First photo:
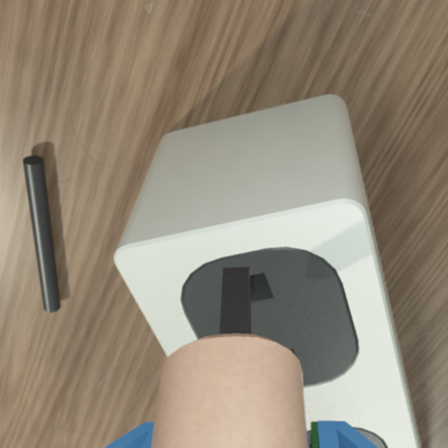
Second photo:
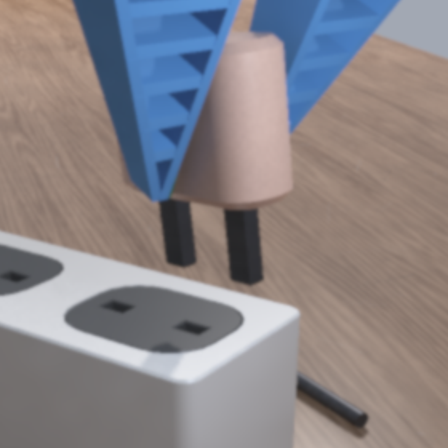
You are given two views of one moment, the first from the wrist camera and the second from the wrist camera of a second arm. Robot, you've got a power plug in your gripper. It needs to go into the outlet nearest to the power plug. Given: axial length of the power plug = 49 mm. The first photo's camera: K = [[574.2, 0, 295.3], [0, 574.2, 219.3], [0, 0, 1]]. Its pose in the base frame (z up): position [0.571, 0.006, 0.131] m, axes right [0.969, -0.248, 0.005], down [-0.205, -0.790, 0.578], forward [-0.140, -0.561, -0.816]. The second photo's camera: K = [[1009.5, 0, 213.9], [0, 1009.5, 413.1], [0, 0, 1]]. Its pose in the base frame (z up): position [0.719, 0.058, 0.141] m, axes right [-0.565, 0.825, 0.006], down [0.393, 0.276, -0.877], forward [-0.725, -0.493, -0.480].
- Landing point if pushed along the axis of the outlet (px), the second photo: x=212, y=332
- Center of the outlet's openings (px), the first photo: x=273, y=327
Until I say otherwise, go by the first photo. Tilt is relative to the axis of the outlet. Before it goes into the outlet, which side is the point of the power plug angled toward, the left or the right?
It's angled toward the left.
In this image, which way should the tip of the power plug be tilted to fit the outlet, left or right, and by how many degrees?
Right, 3.5 degrees
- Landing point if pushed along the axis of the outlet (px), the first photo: x=247, y=268
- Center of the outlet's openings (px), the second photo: x=153, y=316
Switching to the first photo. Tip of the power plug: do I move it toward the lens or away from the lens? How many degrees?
Away from the lens, 5.6°
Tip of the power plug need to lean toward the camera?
No
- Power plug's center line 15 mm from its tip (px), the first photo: x=240, y=402
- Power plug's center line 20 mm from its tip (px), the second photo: x=203, y=182
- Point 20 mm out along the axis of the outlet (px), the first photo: x=270, y=409
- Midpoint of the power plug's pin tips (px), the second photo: x=213, y=272
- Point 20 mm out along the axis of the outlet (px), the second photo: x=151, y=235
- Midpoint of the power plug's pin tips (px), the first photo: x=241, y=323
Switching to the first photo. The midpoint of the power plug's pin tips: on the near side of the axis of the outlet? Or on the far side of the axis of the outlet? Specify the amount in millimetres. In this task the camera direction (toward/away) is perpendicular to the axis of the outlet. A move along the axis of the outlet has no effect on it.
15.5 mm to the near side
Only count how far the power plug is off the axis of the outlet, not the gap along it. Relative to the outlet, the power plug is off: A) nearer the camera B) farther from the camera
A
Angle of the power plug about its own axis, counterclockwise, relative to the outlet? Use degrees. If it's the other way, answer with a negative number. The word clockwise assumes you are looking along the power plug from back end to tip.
-14.2
